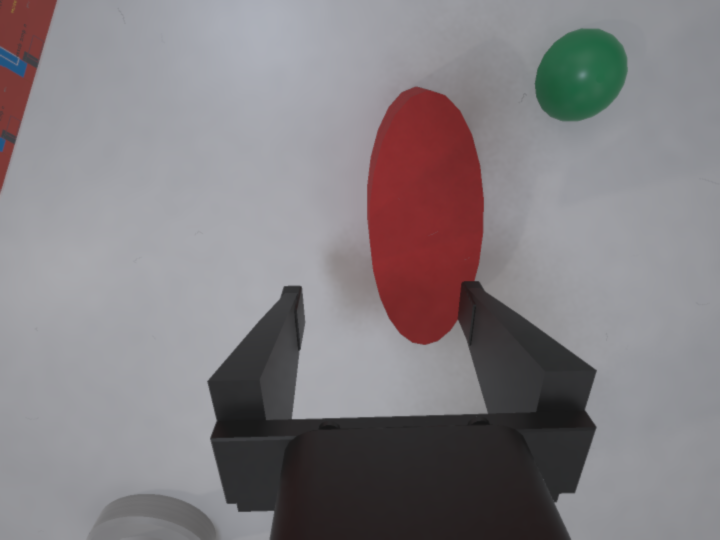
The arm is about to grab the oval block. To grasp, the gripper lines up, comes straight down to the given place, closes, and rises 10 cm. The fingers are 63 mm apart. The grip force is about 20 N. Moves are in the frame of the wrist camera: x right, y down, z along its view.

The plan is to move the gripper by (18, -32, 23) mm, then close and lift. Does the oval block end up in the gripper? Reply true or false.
true

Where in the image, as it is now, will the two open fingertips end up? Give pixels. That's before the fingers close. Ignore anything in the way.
(349, 230) and (485, 226)

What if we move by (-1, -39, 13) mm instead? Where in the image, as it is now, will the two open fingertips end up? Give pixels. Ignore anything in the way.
(305, 212) and (449, 209)

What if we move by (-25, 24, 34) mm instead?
(262, 347) and (391, 343)

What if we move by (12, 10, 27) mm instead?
(337, 321) and (470, 317)

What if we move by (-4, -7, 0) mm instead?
(293, 287) and (448, 283)
